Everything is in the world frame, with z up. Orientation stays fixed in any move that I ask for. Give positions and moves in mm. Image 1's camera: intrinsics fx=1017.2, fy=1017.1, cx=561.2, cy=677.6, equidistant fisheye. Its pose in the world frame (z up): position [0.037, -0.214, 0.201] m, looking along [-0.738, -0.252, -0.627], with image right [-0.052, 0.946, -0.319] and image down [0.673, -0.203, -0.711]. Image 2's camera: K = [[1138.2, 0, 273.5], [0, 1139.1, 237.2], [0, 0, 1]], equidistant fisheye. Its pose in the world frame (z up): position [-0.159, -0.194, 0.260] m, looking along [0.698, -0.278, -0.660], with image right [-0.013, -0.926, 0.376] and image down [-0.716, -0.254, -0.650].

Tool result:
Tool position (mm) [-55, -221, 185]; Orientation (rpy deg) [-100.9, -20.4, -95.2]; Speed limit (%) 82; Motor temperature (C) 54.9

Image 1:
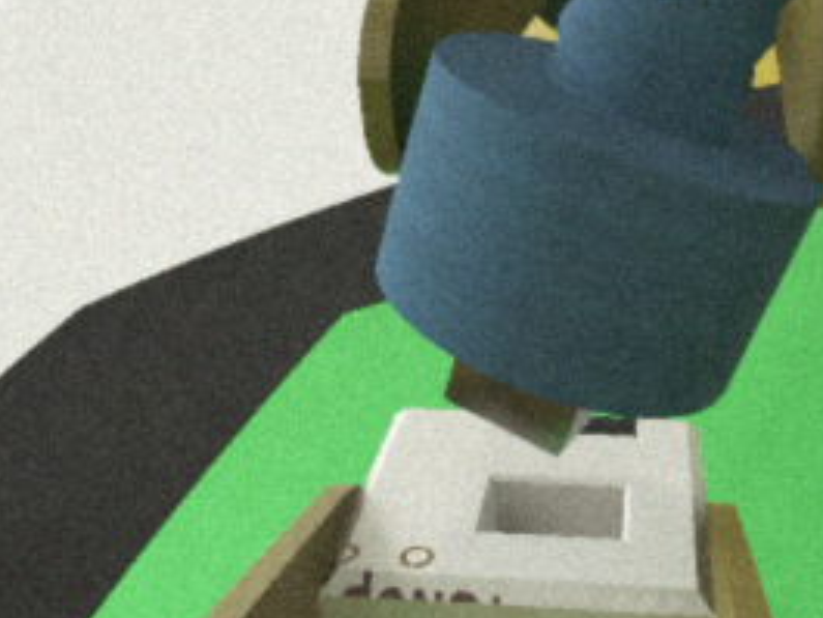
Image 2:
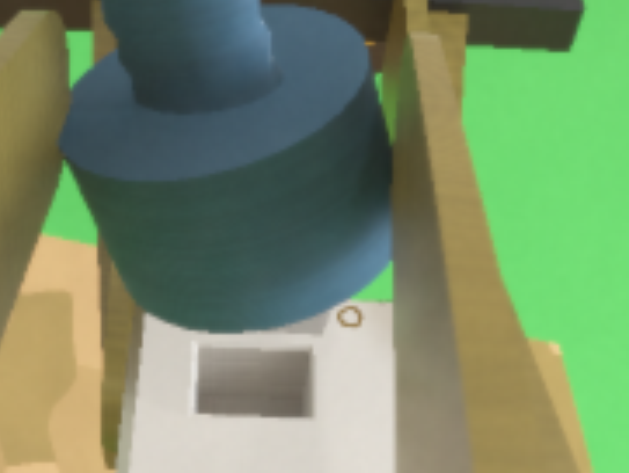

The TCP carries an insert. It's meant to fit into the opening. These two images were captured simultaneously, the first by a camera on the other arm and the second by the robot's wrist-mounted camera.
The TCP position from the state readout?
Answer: [-55, -221, 185]

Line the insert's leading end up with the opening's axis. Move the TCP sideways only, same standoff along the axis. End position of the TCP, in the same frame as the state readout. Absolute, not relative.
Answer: [-57, -217, 184]

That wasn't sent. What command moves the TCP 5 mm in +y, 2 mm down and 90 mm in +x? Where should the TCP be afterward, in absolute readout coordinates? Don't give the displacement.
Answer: [35, -216, 183]
